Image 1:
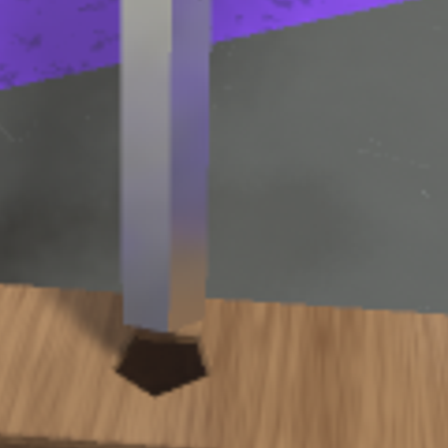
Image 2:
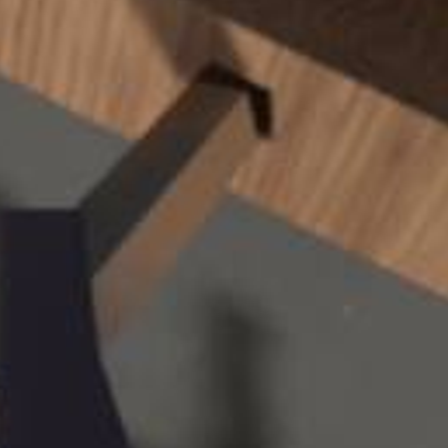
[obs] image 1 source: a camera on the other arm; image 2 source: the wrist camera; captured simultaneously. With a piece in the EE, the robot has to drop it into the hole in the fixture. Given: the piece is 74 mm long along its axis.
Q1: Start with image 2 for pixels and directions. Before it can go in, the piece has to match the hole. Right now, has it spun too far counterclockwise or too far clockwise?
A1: counterclockwise
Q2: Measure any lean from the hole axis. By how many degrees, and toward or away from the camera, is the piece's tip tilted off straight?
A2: 18 degrees, away from the camera.
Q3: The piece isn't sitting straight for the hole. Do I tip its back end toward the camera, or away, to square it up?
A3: Away
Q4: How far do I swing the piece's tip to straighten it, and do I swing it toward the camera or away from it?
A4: 18°, toward the camera
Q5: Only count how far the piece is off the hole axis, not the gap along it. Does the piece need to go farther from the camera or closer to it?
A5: Farther from the camera, by 3.1 mm.
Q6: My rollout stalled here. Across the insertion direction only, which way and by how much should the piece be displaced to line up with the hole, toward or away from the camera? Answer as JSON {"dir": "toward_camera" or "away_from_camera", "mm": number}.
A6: {"dir": "away_from_camera", "mm": 3.1}
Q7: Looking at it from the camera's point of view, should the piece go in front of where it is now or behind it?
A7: behind
